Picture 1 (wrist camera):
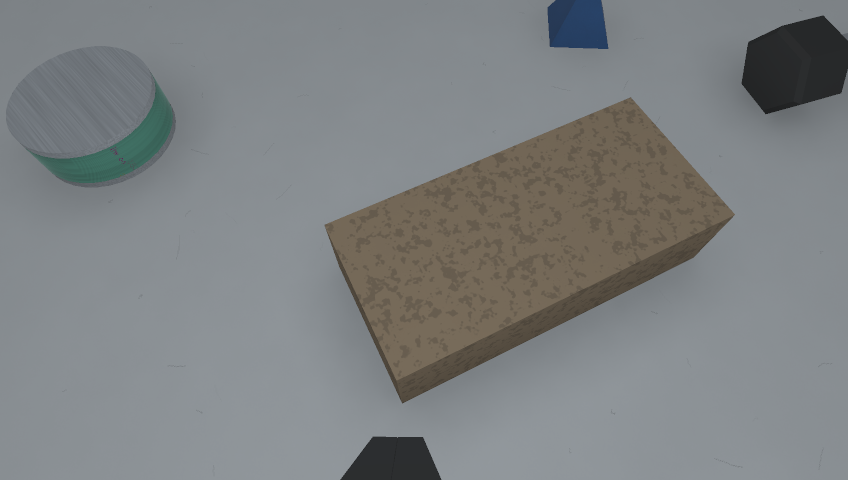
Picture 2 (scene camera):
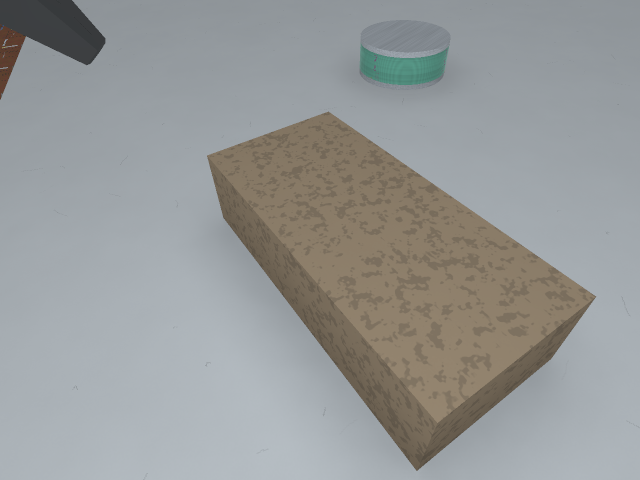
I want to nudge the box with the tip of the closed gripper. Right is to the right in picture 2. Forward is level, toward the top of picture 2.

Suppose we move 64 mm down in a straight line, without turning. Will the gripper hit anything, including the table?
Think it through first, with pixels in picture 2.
Path of the gripper's tip: [98, 53] to [144, 169]
Height above the table: 111 mm to 47 mm
Nothing is in the way.
Answer: No.
